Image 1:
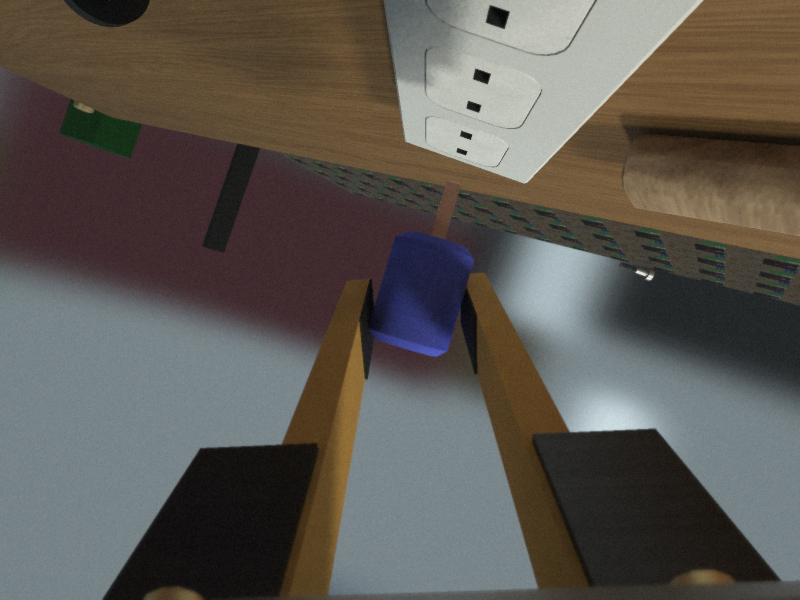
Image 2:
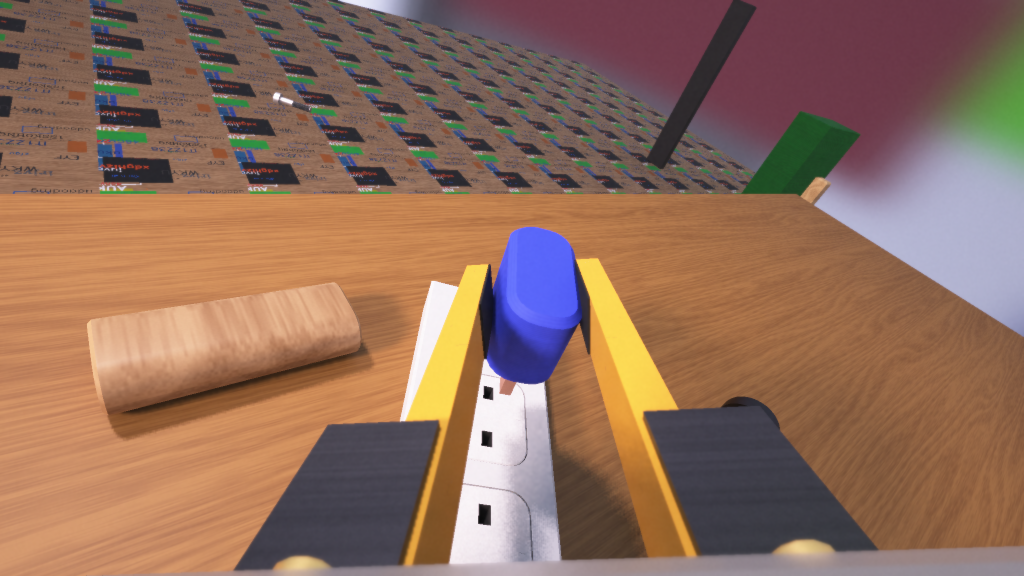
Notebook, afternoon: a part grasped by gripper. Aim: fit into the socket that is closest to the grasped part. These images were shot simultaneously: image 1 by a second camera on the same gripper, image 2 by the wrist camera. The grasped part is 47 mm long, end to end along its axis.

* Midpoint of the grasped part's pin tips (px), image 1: (449, 193)
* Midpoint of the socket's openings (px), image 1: (477, 92)
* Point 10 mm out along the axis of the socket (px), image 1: (465, 125)
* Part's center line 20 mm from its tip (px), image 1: (430, 257)
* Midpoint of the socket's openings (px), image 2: (487, 414)
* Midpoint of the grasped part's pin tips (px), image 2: (505, 363)
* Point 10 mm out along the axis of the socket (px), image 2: (495, 399)
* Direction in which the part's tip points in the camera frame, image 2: [-0.27, 0.72, 0.63]
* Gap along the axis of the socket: 31 mm
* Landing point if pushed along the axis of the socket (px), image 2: (481, 411)
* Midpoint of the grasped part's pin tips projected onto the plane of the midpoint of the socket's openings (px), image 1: (485, 96)
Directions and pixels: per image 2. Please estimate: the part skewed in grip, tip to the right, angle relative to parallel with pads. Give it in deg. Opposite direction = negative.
-19.4
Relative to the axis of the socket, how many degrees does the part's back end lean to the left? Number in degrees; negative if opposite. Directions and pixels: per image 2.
2.3
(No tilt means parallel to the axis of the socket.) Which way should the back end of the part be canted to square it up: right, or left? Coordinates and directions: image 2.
It should be canted right.
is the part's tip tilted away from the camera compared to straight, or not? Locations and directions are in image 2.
yes
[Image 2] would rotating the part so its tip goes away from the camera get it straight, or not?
no
